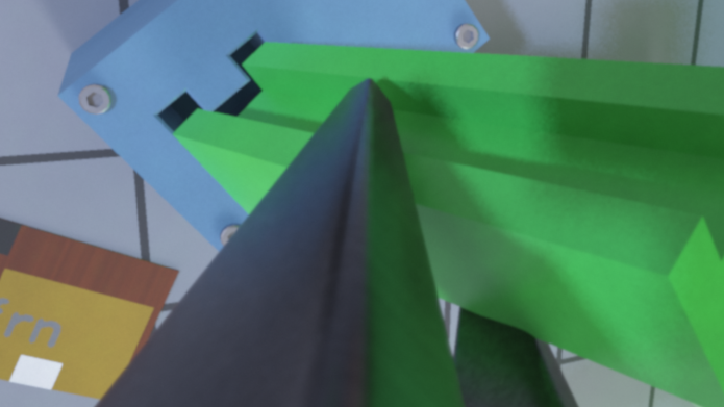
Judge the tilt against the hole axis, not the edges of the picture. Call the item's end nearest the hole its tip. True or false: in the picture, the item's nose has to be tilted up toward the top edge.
True
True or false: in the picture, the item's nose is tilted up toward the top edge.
False
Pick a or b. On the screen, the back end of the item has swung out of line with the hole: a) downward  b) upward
b
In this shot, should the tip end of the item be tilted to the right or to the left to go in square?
It should be tilted to the right.
